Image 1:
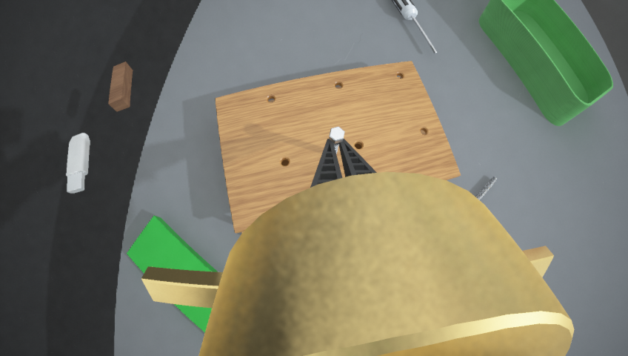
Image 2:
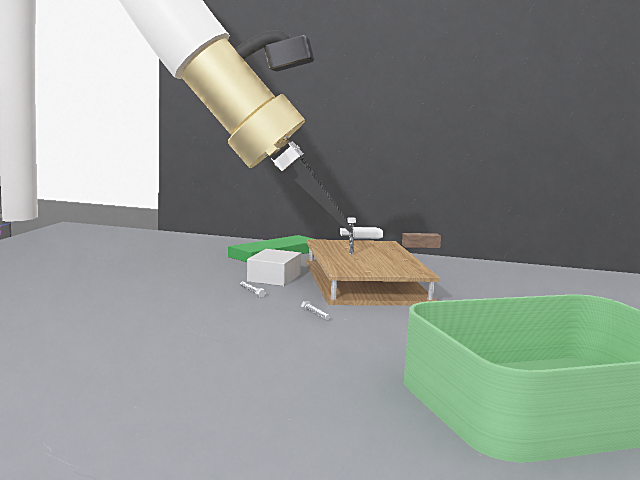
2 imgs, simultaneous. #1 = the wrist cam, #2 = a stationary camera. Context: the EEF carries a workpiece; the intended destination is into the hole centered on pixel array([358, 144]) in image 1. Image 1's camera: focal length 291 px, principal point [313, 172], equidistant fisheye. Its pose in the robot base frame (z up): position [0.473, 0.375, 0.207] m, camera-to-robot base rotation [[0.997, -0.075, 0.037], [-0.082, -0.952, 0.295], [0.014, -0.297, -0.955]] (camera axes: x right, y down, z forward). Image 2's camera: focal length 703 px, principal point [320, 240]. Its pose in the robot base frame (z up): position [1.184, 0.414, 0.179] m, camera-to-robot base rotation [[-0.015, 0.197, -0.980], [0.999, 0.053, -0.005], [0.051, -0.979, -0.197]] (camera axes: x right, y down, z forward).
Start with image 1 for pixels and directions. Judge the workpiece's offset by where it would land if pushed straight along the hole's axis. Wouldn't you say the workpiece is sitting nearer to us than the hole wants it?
Yes

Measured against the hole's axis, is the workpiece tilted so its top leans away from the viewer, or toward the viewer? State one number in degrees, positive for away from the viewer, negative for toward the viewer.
-4

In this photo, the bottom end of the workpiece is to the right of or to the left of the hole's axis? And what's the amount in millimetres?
15 mm left

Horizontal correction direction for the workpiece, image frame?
right

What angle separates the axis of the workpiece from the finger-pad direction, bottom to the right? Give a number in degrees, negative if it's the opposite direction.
0

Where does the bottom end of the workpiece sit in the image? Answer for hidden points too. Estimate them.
[332, 153]

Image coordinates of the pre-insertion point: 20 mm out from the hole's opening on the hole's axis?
[363, 132]

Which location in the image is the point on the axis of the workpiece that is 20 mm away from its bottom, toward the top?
[335, 143]

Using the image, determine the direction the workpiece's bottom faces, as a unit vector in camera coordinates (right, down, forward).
[0.00, 0.23, 0.97]

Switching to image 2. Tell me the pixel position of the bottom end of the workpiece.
[351, 253]

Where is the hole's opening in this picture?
[357, 259]

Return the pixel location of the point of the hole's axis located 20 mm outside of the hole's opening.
[358, 239]

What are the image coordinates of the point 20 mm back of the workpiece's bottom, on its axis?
[351, 234]

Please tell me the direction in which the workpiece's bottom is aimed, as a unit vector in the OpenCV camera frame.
[0.01, 0.98, 0.18]

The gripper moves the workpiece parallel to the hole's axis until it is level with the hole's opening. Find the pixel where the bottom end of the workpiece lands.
[351, 254]

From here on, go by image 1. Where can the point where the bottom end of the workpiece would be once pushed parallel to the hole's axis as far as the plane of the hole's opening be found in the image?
[332, 153]

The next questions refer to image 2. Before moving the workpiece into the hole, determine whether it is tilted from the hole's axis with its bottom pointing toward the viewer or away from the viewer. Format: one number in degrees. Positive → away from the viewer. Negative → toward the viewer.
-1
